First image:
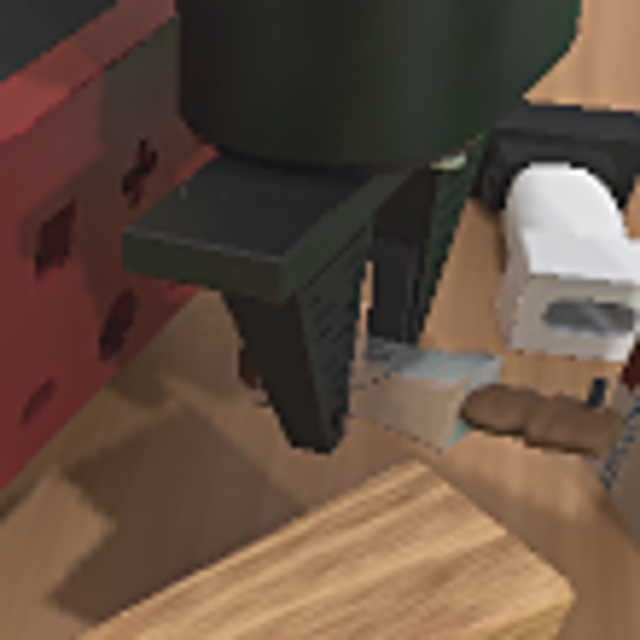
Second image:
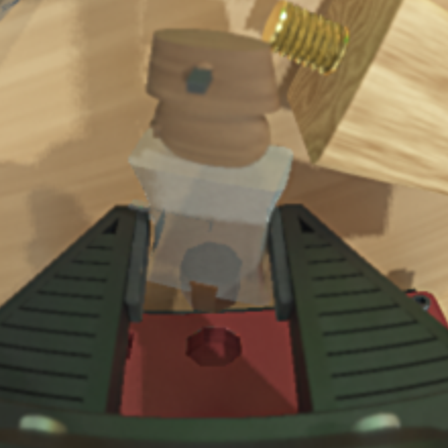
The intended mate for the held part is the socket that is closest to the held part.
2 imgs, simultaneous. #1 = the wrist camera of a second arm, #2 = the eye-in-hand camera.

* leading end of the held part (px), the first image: (252, 351)
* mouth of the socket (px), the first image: (117, 326)
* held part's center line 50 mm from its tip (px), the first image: (562, 423)
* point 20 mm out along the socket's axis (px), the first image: (223, 368)
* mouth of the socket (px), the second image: (213, 345)
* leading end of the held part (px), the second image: (211, 291)
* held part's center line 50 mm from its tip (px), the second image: (210, 83)
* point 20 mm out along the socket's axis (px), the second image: (210, 288)
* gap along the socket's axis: 24 mm
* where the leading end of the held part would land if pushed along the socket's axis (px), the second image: (215, 362)
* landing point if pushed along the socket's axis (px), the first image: (120, 299)
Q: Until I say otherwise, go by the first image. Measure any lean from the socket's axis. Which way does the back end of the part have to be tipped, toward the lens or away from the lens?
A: Away from the lens
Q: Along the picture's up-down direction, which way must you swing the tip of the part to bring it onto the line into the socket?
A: Upward
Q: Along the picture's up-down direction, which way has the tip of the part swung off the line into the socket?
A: Downward
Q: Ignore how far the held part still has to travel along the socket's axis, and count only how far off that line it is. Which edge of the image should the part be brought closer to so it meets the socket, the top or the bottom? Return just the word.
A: bottom
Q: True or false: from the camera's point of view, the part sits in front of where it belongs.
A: True
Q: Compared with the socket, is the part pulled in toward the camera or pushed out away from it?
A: Pulled in
